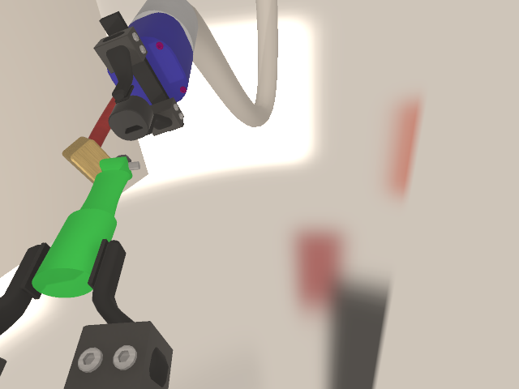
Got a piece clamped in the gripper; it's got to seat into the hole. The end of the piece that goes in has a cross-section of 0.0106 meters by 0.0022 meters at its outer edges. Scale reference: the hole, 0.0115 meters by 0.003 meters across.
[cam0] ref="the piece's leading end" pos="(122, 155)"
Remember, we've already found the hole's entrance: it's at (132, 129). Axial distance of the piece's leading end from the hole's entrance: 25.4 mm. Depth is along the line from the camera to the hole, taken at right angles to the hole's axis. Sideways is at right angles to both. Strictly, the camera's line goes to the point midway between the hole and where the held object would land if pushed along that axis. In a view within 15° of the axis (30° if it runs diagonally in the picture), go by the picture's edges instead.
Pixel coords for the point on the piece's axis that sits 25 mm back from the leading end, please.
(110, 181)
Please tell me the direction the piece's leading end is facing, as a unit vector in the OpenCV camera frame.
[-0.14, -0.58, 0.80]
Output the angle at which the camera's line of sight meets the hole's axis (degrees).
36
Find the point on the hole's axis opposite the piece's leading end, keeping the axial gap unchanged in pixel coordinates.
(122, 155)
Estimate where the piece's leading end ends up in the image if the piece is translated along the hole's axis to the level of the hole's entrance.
(132, 129)
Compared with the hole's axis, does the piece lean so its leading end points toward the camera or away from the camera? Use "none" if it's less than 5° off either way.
away
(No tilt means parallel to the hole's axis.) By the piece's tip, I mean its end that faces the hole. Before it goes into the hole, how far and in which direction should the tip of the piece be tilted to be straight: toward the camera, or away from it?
9° toward the camera
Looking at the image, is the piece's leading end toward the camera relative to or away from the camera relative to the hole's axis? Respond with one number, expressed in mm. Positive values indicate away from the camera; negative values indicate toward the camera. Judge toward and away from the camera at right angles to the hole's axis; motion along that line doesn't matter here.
+0.3
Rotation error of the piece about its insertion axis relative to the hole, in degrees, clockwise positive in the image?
+16
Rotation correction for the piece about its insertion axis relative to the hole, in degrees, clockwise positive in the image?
-16
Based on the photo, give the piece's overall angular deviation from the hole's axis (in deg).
9
